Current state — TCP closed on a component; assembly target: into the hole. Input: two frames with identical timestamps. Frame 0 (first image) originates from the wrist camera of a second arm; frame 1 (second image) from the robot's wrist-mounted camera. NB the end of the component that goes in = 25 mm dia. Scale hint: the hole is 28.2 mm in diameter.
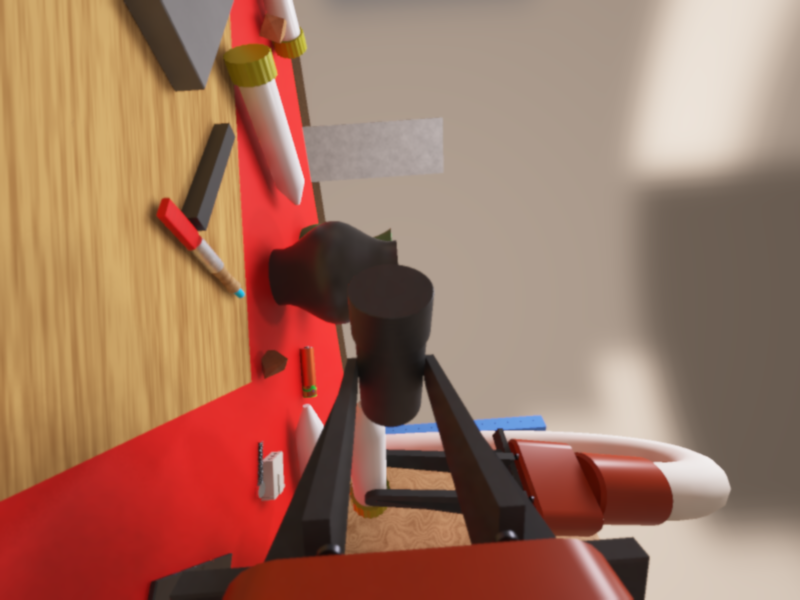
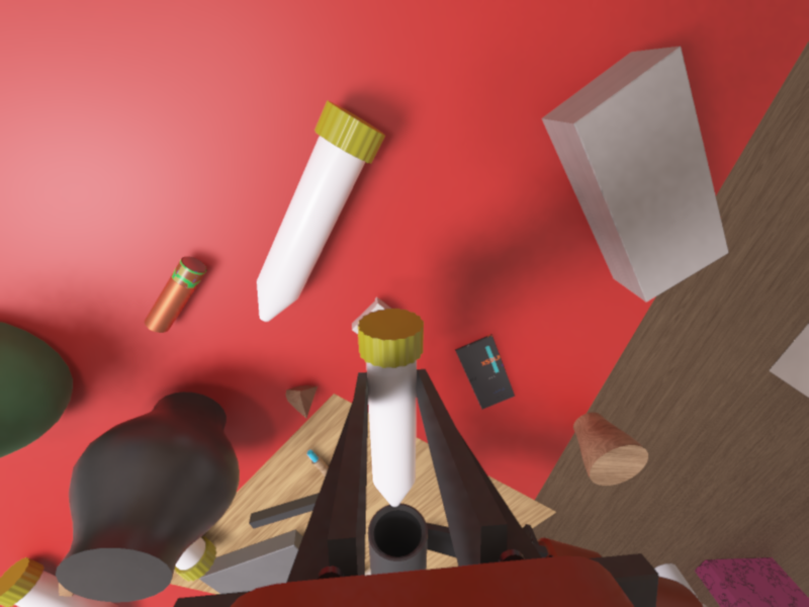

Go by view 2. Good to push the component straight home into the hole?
Not yet. Move the component 1.4 mm right and 16.1 mm to the near side. Then guide it straight in.
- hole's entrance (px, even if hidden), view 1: [390, 399]
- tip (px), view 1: [362, 404]
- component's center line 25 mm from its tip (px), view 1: [364, 427]
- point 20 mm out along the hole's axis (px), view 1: [390, 419]
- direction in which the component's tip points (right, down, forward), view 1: [0.01, -0.77, -0.64]
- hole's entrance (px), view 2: [397, 530]
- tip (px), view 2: [394, 501]
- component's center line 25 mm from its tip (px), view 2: [394, 473]
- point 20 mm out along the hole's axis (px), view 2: [397, 507]
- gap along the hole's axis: 2.9 mm
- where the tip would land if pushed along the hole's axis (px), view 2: [394, 505]
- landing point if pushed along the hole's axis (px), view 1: [362, 401]

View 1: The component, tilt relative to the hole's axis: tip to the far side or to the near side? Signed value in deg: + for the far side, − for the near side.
0
